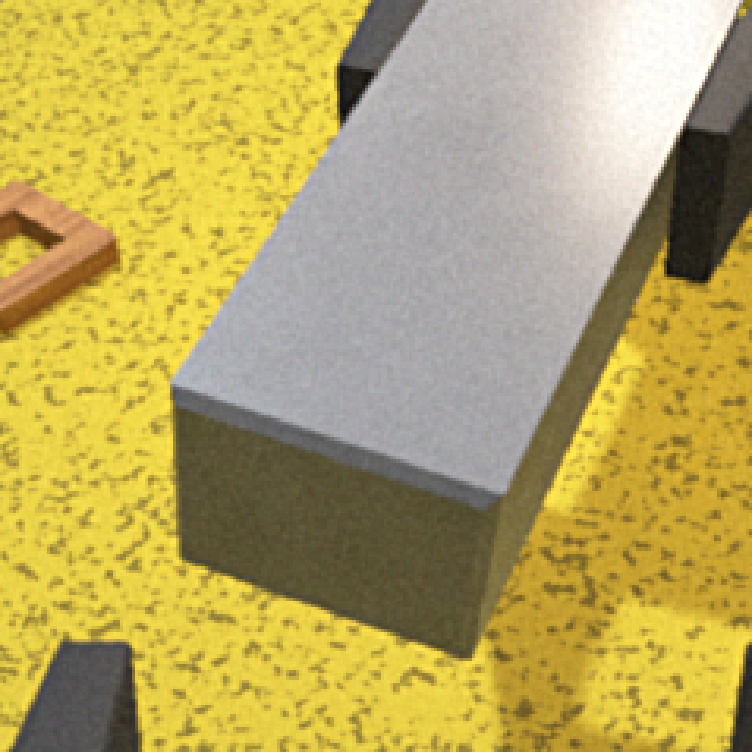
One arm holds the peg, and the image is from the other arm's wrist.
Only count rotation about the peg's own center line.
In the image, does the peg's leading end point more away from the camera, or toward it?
toward
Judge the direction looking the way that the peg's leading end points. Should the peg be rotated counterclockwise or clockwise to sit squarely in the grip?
clockwise
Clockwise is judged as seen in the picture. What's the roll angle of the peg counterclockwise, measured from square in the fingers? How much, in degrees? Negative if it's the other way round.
-7
